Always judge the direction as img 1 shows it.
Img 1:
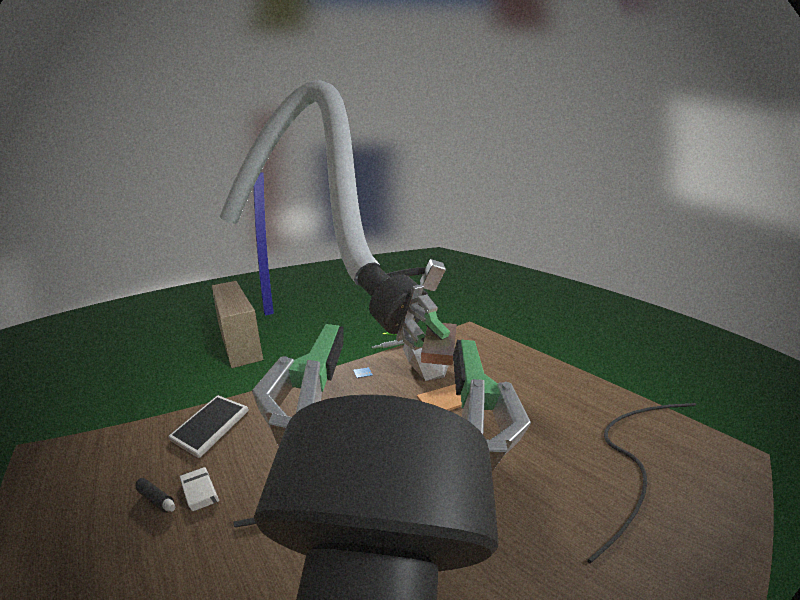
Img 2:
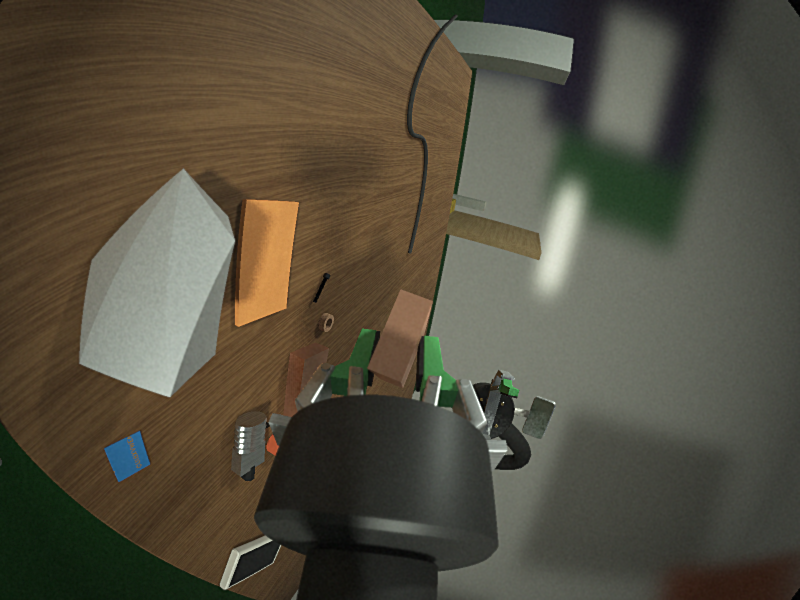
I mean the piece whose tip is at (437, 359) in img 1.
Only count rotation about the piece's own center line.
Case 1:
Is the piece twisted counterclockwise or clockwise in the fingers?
Counterclockwise

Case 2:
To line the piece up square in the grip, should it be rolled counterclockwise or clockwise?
Clockwise
